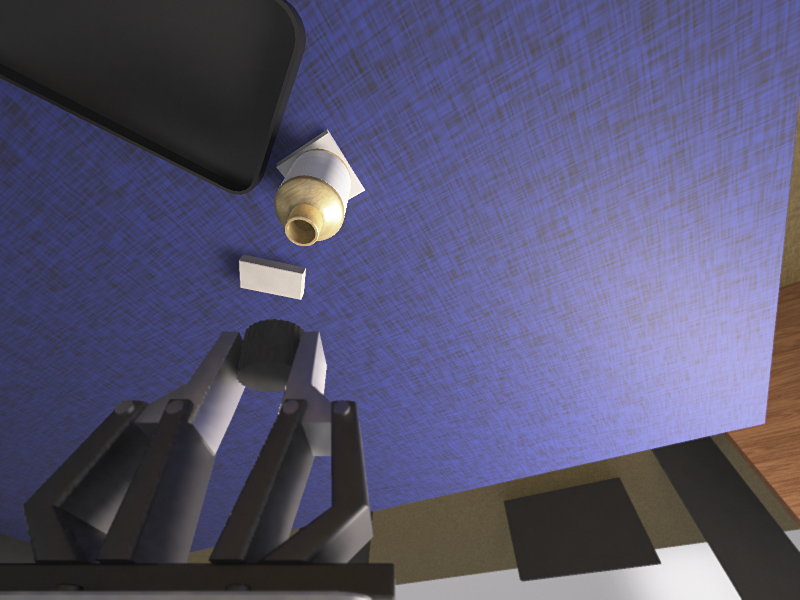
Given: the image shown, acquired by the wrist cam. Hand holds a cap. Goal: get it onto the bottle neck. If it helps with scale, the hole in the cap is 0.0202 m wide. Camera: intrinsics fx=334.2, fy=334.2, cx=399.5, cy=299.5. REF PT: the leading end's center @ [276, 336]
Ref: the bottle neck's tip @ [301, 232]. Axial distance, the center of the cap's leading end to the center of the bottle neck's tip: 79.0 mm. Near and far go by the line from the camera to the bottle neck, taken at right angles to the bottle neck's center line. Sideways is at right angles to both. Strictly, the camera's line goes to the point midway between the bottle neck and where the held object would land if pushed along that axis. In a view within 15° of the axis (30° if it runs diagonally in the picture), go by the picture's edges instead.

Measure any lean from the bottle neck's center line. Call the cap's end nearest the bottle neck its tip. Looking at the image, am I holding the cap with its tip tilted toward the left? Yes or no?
Yes
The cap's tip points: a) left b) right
a
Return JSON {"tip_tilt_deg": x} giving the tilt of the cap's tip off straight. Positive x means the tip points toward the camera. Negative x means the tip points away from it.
{"tip_tilt_deg": 5}
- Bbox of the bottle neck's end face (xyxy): [284, 216, 318, 246]
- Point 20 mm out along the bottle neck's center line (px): [294, 251]
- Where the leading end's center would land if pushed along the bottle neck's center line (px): [310, 236]
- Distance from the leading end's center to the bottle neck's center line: 0.006 m
